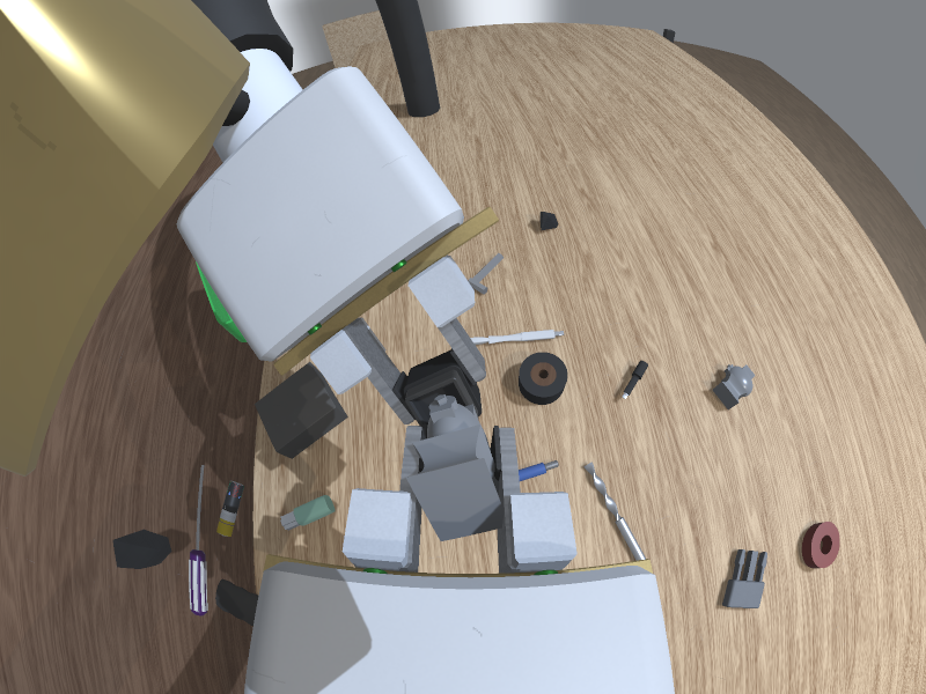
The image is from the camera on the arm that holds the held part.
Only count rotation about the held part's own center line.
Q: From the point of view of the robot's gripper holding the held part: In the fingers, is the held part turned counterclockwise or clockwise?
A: Counterclockwise
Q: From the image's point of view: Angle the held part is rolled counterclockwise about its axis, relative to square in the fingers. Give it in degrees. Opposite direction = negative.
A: +19
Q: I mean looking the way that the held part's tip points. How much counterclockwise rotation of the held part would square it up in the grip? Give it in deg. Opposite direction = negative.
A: -19
